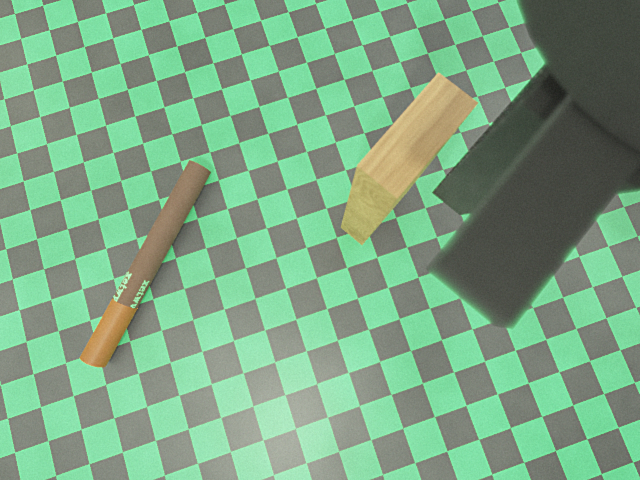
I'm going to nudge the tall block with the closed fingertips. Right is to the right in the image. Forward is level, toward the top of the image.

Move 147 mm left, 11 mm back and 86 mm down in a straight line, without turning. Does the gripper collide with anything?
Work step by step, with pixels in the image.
Path of the gripper's tip: (451, 196) to (178, 247)
Height above the table: 97 mm to 11 mm
After 13 mm, a finger hits the tall block at (429, 161).
Answer: Yes.
